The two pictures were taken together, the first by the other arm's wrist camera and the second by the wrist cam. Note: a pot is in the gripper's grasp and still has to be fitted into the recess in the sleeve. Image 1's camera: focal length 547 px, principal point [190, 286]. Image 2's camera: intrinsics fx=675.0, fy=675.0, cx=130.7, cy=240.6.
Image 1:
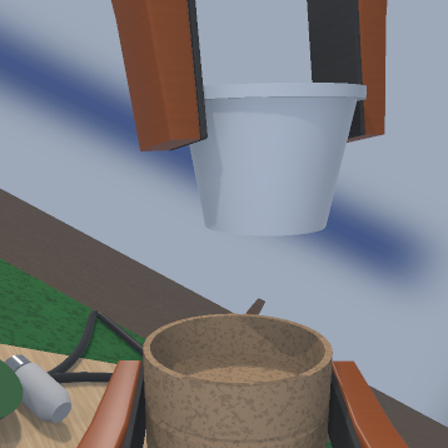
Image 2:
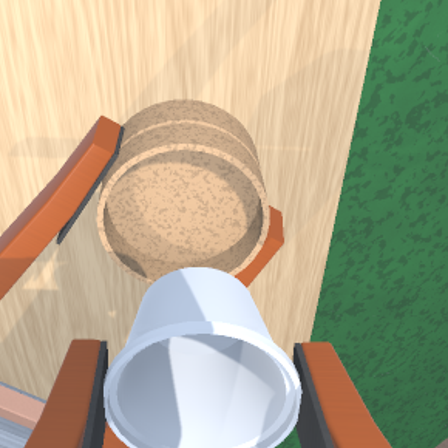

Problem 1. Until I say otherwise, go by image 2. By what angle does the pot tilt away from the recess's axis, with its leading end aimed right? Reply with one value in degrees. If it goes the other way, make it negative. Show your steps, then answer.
Leading end at [197, 313]
20 mm back along its center line: [200, 383]
If it were straight, that would be at [200, 384]
The difference has a component of 0.0 px left
At about 5.53 px/mm, that's 0.0 / 5.53 = 0.0 mm
Its tail end leans asin(0.0 / 20) = 0° that way
=> 0
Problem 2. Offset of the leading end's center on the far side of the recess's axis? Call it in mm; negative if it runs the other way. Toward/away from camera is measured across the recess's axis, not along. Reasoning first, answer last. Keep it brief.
Image 2: leading end at [197, 313], recess at [182, 222]
Image 1: leading end at [264, 224], recess at [236, 344]
Let g be the gap along the axis, d the offset away from image 2's camera, and s the offset to the right in image 2
s ≈ 2.5 mm
In image 2 it looks 18.8 mm out along the axis: 0.53 g + 0.85 d - 0.01 s = 18.8
In image 1 it looks 23.6 mm out along the axis: 0.93 g - 0.3 d + 0.23 s = 23.6
Solving: g = 26.6 mm, d = 5.6 mm
=> 5.6
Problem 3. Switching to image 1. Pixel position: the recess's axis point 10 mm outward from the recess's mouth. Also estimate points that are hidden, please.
[236, 300]
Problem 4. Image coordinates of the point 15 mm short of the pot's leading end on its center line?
[266, 146]
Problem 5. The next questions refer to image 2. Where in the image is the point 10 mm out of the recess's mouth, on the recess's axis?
[183, 246]
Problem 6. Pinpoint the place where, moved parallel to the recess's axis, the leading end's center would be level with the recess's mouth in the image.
[193, 241]
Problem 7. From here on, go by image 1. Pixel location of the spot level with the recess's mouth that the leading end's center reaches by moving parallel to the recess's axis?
[261, 350]
